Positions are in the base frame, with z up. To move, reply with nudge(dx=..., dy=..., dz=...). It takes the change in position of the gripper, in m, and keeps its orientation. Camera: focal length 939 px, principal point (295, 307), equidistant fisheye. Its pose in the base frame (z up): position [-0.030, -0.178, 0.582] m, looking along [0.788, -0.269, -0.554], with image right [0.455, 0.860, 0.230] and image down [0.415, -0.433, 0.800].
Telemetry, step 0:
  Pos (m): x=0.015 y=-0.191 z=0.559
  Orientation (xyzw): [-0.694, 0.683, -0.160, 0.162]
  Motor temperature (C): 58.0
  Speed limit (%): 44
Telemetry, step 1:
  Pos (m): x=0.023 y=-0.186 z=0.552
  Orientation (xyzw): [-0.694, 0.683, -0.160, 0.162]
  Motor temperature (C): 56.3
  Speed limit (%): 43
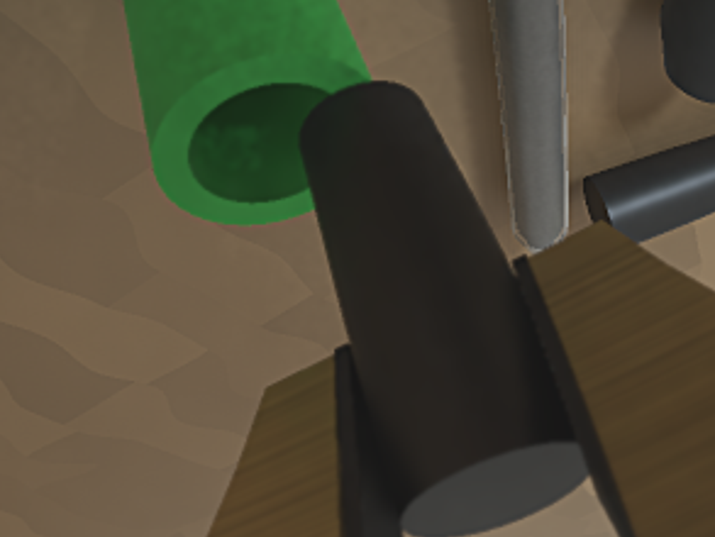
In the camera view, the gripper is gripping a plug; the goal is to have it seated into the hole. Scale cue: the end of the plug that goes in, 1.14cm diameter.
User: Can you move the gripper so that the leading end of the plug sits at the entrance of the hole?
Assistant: nudge(dx=-0.003, dy=-0.006, dz=0.000)
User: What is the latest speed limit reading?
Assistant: 43%
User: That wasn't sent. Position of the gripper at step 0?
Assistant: x=0.015 y=-0.191 z=0.559
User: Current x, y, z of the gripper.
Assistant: x=0.023 y=-0.186 z=0.552
